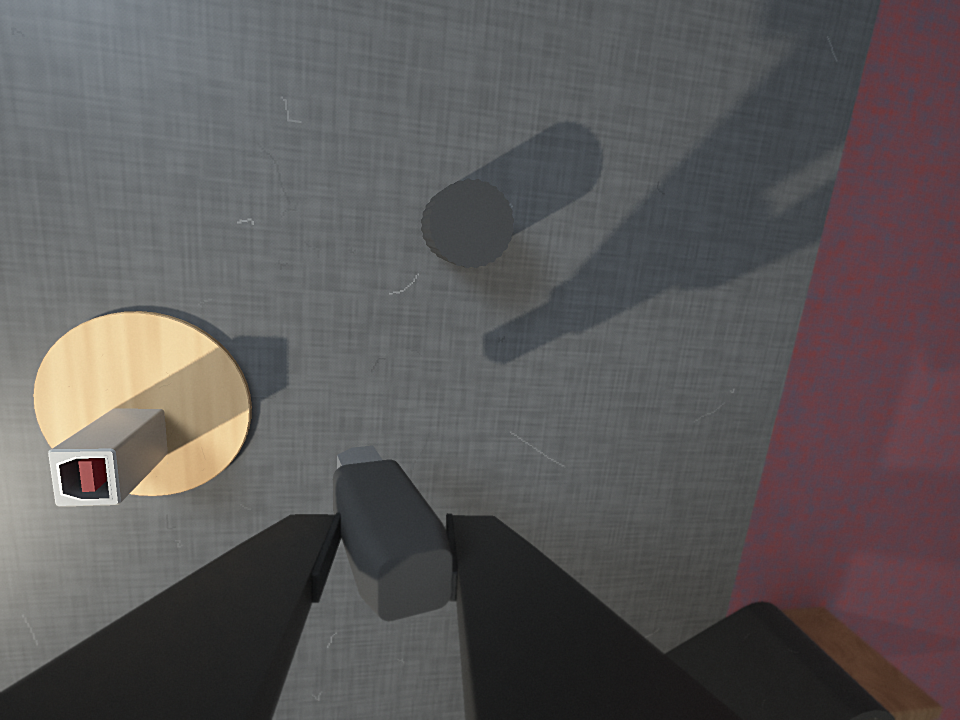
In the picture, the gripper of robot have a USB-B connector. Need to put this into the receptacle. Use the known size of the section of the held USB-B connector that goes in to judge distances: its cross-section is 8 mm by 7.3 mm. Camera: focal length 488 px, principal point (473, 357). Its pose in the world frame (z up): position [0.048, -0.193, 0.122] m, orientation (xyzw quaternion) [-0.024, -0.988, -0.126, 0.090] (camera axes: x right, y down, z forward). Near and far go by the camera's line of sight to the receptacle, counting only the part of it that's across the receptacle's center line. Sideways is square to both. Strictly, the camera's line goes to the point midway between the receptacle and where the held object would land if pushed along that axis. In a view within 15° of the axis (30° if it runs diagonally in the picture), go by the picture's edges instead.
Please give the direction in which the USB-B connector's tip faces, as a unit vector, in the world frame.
[0.23, 0.07, -0.97]
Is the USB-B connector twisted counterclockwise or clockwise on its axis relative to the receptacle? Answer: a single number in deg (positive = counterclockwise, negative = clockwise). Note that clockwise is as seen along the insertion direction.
1
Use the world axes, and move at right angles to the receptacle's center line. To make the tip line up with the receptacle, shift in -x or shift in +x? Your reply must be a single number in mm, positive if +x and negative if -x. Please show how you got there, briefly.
Move right ≈ -42.0 mm, along [-0.80, 0.60, 0.00]
Move away from the camera ≈ 28.7 mm, along [0.60, 0.80, 0.00]
x: -42.0 × -0.8 + 28.7 × 0.6 = 50.8 mm
Answer: 50.8
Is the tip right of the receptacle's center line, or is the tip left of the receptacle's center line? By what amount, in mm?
42.0 mm right
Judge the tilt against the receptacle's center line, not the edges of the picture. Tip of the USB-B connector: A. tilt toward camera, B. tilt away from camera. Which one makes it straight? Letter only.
A
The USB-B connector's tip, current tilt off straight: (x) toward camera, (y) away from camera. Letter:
y
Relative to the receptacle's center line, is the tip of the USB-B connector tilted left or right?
Left
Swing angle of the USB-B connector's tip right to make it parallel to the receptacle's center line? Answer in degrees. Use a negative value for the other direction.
8
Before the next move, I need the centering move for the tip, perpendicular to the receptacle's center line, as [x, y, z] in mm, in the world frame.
[50.8, -2.0, 0.0]
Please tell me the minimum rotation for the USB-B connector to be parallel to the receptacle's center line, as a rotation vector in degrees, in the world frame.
[-4, 13, 0]
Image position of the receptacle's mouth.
(84, 478)
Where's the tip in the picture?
(355, 465)
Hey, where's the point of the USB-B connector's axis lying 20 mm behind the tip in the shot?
(376, 507)
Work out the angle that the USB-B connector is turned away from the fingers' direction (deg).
19
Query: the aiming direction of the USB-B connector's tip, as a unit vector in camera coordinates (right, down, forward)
[-0.40, -0.16, 0.90]
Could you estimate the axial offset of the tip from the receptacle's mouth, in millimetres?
2.3
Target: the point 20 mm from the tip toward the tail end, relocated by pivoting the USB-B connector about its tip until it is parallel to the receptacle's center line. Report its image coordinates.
(349, 519)
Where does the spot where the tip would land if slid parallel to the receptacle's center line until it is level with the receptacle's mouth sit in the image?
(355, 460)
